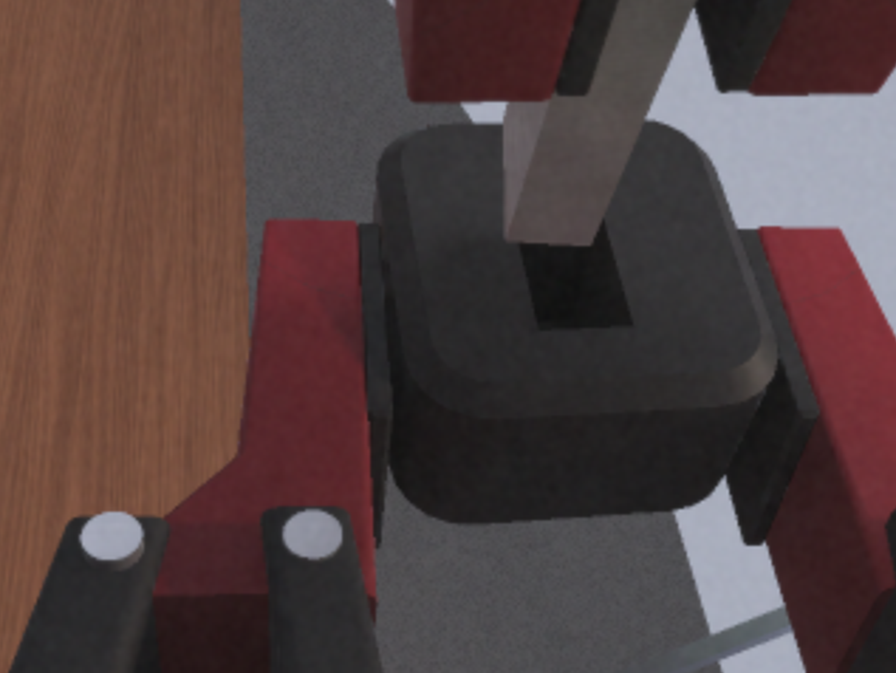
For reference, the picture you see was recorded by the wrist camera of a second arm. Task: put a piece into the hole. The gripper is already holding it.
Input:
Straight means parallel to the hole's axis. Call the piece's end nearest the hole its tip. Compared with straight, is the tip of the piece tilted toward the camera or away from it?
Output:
The tip is tilted 12° away from the camera.

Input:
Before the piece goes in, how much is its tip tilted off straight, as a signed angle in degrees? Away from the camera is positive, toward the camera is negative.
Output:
+12°

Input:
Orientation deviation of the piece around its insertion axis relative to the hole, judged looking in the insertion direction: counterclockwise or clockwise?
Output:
clockwise

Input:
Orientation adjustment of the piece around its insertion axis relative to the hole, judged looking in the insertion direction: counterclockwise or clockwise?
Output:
counterclockwise

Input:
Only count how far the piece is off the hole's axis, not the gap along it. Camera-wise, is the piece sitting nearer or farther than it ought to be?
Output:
nearer

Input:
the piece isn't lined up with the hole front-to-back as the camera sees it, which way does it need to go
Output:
back, away from the camera

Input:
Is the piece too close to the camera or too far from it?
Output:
Too close

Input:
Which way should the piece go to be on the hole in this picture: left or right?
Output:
right

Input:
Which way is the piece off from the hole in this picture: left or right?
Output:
left

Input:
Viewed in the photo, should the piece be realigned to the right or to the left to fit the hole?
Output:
Right

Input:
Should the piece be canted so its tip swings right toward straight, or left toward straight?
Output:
Right
